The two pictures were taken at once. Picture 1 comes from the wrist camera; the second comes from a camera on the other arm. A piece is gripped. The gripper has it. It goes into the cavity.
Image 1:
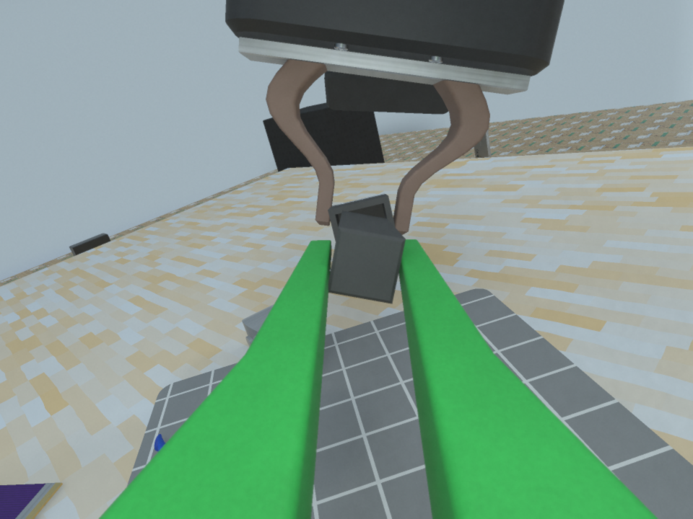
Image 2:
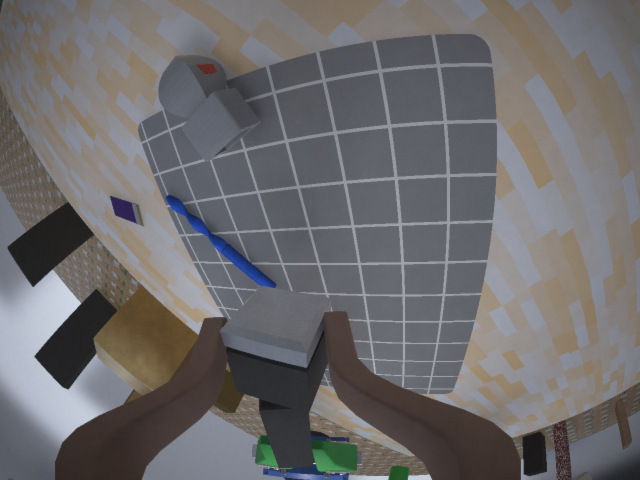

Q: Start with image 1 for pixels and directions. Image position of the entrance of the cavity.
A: (364, 232)
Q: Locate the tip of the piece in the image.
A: (360, 236)
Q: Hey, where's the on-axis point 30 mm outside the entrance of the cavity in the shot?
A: (366, 244)
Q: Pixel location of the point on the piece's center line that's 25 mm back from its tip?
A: (362, 246)
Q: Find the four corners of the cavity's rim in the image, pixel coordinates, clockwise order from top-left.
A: (335, 214), (383, 203), (394, 251), (346, 262)
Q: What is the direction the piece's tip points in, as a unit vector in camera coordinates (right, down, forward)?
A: [0.01, -0.18, 0.98]
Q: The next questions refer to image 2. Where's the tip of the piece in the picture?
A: (282, 389)
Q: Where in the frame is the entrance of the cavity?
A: (285, 375)
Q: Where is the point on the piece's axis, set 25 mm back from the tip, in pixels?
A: (288, 423)
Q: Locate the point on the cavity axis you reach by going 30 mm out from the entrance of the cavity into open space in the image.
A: (291, 420)
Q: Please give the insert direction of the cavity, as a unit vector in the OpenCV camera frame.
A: [0.00, -0.93, -0.37]
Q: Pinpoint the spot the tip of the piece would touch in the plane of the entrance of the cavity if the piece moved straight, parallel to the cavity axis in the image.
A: (280, 374)
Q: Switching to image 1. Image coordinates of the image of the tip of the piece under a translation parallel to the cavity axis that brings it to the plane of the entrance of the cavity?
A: (360, 233)
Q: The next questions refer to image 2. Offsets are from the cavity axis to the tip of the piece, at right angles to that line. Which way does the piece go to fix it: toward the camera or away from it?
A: Toward the camera, 0.7 mm.
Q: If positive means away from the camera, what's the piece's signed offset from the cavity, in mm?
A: +0.7 mm
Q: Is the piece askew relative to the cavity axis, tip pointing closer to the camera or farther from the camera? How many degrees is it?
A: 0°
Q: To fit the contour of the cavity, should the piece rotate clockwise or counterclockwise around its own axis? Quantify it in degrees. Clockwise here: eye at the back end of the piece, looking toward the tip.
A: 24° counterclockwise
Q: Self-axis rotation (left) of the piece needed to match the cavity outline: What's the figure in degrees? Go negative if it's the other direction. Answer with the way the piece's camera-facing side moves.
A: 24
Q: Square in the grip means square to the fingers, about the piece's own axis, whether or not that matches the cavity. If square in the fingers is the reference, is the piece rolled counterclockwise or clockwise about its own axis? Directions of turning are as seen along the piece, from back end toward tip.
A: Clockwise
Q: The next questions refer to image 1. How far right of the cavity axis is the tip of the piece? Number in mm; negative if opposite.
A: -1.8
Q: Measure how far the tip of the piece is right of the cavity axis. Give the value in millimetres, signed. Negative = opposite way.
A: -1.8
